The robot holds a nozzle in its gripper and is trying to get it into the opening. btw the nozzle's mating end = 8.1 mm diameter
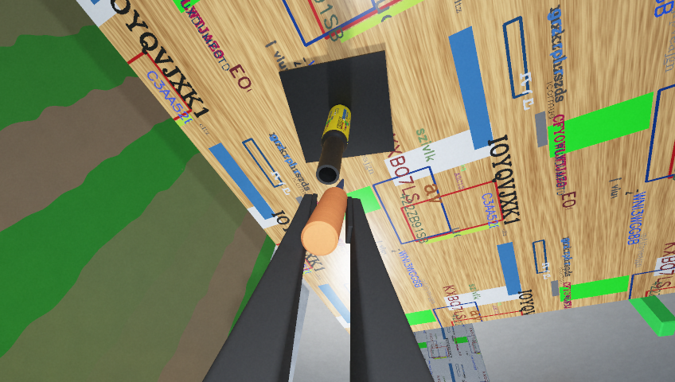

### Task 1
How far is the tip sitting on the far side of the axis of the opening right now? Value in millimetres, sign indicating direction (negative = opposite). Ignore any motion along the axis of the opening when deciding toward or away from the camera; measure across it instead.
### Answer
-6.3

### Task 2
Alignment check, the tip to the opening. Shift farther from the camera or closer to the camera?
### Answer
farther

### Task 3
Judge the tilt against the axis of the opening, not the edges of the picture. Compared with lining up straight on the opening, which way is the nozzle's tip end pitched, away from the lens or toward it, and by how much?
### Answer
Away from the lens, 20°

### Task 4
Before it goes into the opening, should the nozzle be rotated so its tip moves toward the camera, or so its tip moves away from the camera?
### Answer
It should be rotated so its tip moves toward the camera.

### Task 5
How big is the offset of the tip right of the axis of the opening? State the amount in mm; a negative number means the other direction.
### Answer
11.3

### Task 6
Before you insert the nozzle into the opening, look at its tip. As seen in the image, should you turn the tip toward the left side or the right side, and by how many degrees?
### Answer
The left side, 4 degrees

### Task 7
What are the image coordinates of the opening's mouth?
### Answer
(327, 175)

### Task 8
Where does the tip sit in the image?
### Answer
(342, 179)

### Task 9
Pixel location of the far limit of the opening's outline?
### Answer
(326, 182)

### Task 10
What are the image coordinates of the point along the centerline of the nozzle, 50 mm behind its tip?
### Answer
(334, 201)

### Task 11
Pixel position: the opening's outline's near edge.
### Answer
(328, 167)

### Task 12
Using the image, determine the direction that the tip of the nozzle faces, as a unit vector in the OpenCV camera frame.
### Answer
[0.11, -0.26, 0.96]

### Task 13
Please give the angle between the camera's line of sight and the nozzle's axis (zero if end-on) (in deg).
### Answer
14°

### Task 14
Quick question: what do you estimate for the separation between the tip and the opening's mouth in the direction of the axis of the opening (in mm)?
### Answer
12.3 mm

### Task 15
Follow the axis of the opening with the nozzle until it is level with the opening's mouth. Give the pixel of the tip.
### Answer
(344, 170)
